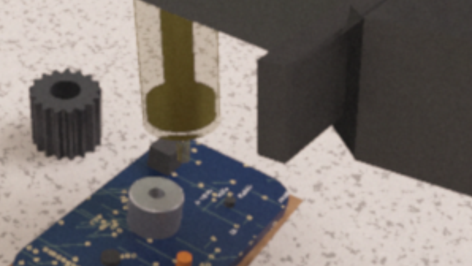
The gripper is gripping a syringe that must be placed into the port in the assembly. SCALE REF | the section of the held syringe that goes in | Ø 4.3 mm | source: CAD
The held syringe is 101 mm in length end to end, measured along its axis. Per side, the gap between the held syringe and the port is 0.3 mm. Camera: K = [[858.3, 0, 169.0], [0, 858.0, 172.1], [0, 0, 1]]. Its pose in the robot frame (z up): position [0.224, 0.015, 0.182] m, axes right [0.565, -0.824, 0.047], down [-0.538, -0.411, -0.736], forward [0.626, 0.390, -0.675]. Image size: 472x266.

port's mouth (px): (156, 193)
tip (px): (183, 159)
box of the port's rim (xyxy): [148, 187, 165, 198]
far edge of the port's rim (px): (157, 187)
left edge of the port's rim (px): (148, 192)
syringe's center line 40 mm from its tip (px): (176, 25)
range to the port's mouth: 23.6 cm
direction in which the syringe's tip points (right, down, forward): [0.06, 0.84, 0.53]
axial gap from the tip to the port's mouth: 6 mm
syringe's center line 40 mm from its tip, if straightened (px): (201, 33)
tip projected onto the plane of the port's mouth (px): (181, 176)
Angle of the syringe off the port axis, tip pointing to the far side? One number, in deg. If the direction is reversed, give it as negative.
-5
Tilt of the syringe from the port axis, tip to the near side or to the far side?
near side
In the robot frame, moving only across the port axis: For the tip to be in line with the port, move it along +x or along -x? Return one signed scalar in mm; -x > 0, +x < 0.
11
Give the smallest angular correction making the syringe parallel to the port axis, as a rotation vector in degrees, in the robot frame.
[11, 0, -1]
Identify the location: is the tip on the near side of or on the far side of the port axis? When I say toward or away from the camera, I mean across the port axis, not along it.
far side
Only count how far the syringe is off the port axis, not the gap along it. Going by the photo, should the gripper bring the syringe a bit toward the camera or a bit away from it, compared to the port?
A bit toward the camera, 9 mm.
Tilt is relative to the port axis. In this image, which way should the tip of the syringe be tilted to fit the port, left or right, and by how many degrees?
Left, 9 degrees
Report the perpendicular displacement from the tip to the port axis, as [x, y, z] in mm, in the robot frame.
[-10.7, 1.1, 1.0]
